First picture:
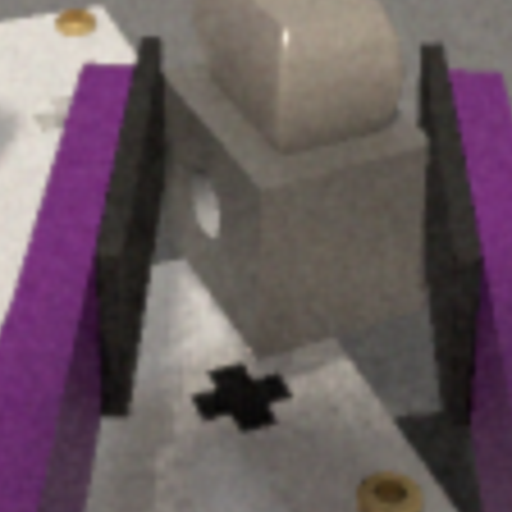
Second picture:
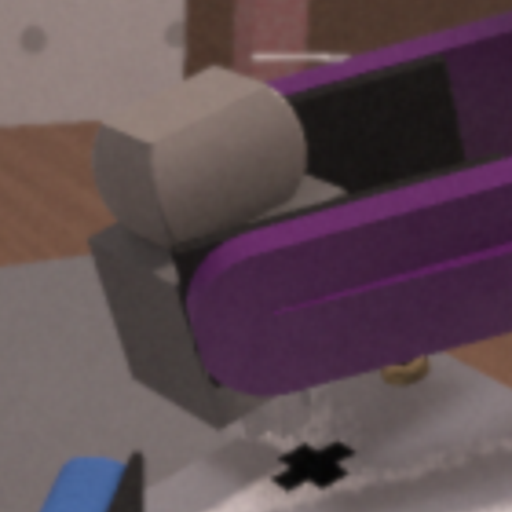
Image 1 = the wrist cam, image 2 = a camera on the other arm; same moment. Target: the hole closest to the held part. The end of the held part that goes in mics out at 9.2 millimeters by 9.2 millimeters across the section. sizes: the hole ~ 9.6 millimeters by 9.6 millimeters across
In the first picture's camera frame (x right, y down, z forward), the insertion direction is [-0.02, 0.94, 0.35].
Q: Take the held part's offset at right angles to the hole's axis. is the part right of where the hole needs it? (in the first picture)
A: yes
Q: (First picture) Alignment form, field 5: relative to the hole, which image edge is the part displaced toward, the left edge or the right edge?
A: Right edge
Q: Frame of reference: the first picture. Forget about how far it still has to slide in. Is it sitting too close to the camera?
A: No
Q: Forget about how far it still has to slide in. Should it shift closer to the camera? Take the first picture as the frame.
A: Yes
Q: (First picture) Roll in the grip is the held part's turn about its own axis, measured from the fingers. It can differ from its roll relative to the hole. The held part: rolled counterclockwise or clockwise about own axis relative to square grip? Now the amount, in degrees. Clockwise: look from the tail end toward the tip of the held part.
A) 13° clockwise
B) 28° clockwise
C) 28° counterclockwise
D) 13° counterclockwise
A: C
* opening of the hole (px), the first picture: [242, 396]
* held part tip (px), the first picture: [286, 337]
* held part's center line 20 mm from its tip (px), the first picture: [291, 165]
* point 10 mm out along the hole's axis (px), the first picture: [244, 312]
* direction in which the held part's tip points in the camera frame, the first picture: [-0.02, 0.93, 0.36]
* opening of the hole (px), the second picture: [313, 465]
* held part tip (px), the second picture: [271, 418]
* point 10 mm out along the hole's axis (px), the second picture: [292, 393]
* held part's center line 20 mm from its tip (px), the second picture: [229, 267]
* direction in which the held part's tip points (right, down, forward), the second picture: [0.20, 0.79, 0.59]
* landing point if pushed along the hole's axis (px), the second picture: [282, 453]
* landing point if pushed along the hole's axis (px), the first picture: [285, 377]
